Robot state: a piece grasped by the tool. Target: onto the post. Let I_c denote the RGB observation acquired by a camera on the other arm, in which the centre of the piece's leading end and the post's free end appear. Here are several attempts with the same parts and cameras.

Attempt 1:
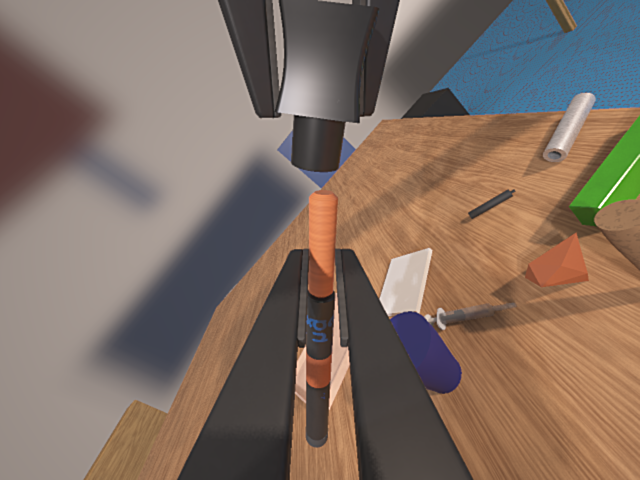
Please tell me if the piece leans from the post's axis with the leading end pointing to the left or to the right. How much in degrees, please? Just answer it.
5° left
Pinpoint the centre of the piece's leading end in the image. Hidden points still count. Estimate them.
(314, 165)
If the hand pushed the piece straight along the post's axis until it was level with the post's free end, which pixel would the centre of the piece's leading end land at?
(314, 187)

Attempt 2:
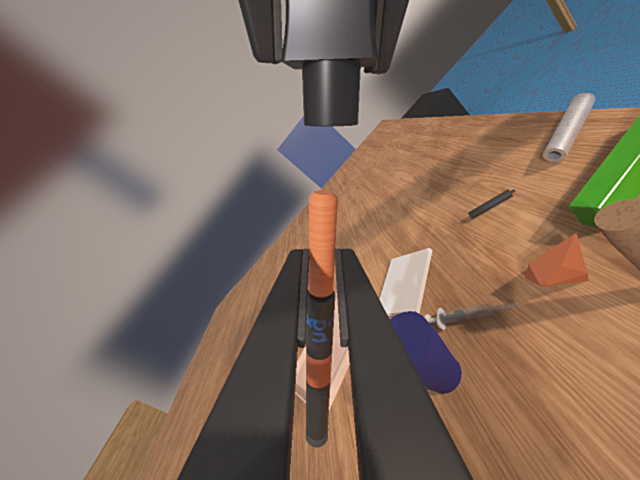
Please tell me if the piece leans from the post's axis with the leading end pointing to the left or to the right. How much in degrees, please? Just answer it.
2° right
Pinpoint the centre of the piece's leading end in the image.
(330, 125)
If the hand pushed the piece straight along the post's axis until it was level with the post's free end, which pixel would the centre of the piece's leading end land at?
(328, 191)

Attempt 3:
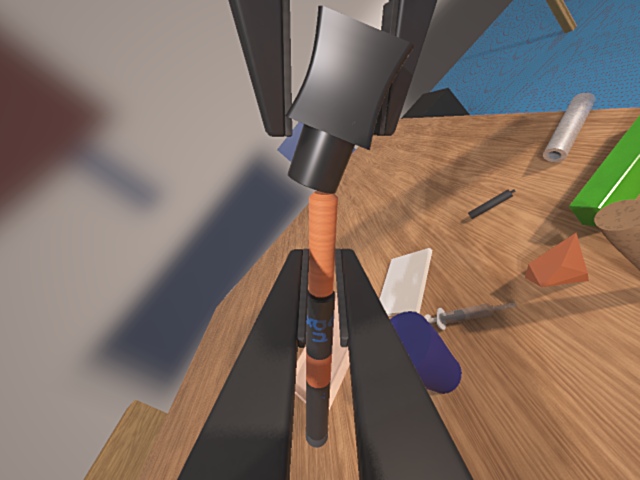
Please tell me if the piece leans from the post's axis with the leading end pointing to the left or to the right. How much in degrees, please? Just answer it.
20° left
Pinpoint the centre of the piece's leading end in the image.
(311, 183)
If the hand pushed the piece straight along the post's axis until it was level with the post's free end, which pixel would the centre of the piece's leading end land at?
(311, 193)

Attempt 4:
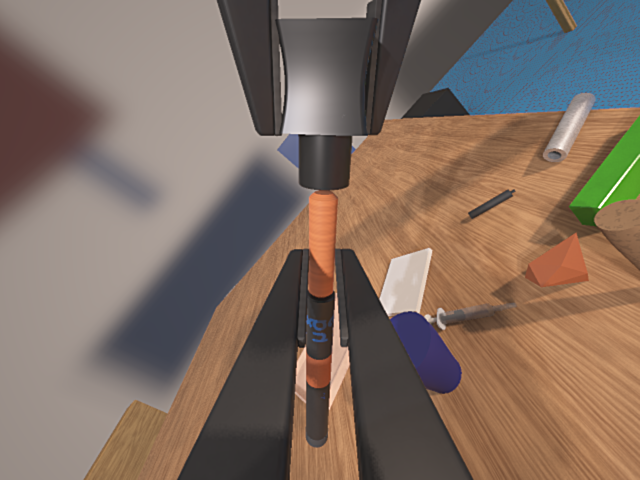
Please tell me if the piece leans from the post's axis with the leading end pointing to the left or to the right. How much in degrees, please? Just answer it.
0°
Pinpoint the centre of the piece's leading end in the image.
(324, 184)
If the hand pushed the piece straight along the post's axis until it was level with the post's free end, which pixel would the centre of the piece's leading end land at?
(323, 192)

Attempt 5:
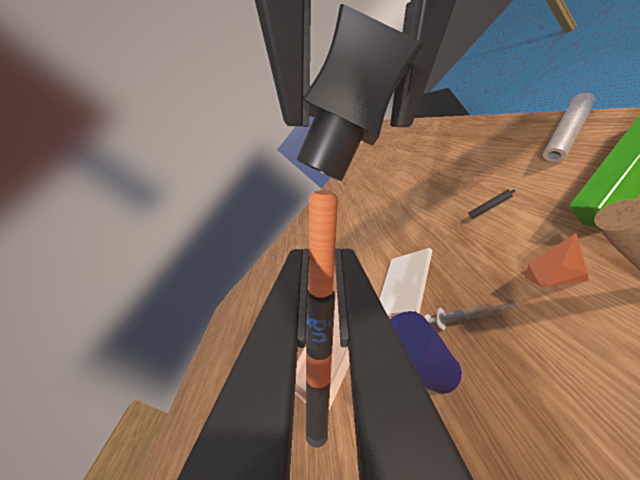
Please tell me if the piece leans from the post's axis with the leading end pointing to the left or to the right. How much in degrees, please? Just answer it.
24° left
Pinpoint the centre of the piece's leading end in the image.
(319, 171)
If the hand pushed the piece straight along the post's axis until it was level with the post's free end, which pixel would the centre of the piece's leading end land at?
(318, 191)

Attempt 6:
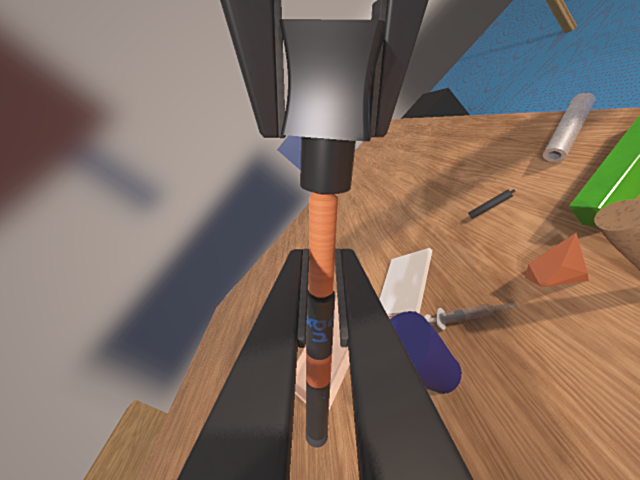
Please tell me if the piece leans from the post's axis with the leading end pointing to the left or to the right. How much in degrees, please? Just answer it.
2° left
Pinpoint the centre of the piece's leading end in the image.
(325, 187)
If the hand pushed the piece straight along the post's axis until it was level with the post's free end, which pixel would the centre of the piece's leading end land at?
(325, 193)

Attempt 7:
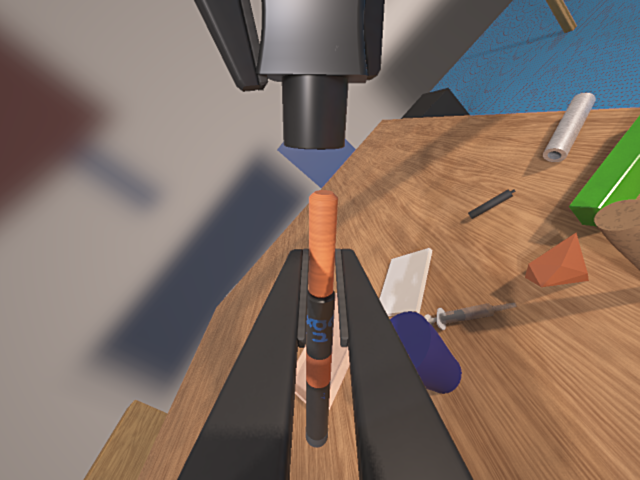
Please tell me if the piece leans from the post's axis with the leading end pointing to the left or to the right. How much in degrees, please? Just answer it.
0°
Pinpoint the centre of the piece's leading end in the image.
(314, 146)
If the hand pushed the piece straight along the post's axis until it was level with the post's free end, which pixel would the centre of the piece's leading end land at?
(313, 201)

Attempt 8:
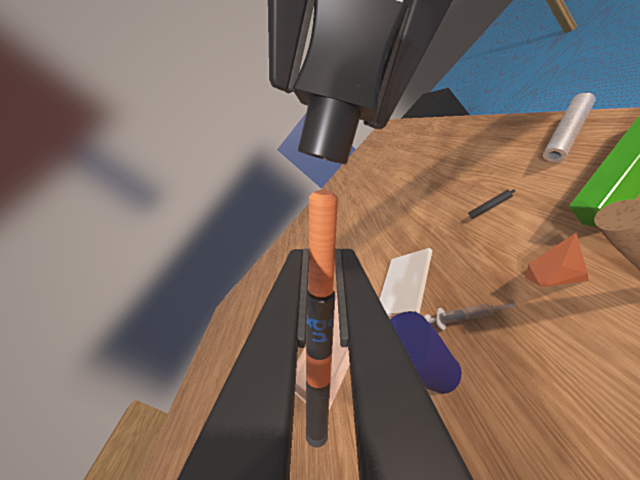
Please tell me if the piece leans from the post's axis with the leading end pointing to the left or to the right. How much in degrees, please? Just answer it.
14° left
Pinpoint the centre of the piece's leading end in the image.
(322, 158)
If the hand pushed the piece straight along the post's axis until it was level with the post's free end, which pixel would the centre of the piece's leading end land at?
(321, 190)
